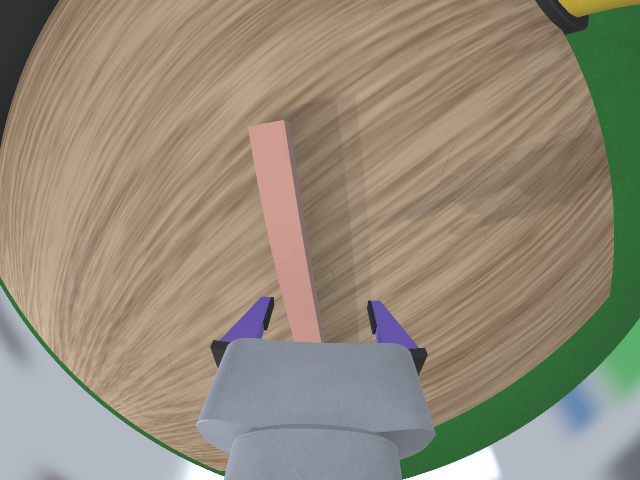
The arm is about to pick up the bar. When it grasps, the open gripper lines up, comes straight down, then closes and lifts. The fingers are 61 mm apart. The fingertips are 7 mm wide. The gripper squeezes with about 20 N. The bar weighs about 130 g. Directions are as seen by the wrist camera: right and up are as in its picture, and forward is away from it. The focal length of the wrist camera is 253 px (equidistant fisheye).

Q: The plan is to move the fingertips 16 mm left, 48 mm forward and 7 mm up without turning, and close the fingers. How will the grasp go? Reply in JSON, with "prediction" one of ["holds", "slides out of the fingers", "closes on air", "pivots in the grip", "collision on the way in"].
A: {"prediction": "holds"}

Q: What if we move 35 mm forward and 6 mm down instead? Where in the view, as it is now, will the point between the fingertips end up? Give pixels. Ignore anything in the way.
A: (320, 299)

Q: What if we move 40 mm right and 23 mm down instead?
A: (379, 333)

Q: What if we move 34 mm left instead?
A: (268, 302)

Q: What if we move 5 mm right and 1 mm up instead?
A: (327, 301)
